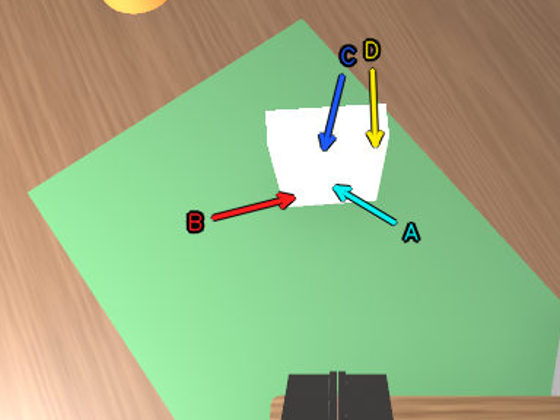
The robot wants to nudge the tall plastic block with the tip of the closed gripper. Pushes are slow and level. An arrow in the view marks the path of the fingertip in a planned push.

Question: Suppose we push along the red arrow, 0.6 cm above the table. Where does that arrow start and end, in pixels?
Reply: From [213, 217] to [292, 197]

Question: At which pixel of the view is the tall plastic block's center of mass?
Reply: [328, 162]

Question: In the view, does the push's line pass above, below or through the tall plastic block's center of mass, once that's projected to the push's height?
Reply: Through it

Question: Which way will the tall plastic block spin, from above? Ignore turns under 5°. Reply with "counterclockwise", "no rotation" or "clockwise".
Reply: no rotation
